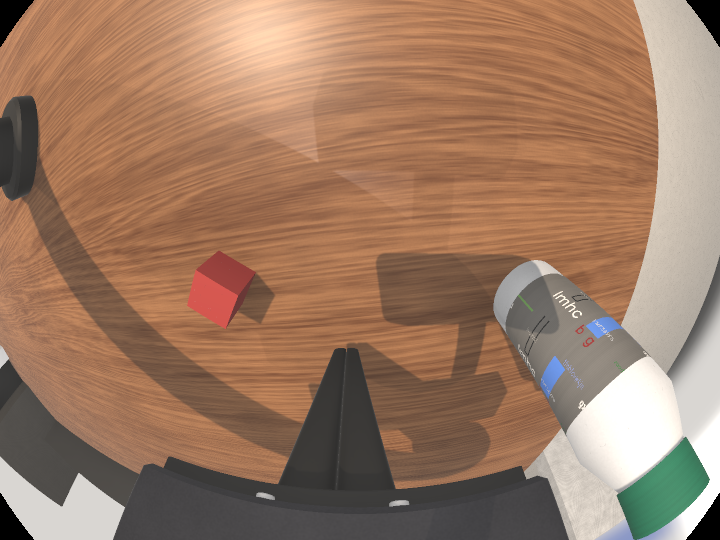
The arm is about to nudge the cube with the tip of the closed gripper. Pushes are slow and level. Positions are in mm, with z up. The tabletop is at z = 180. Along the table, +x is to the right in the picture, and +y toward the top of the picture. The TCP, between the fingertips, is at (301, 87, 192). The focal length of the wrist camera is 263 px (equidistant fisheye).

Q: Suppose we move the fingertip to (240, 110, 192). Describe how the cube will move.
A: It slides, and turns clockwise by about 50° (seen from above).

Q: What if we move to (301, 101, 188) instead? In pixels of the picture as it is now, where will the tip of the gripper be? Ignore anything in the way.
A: (345, 322)
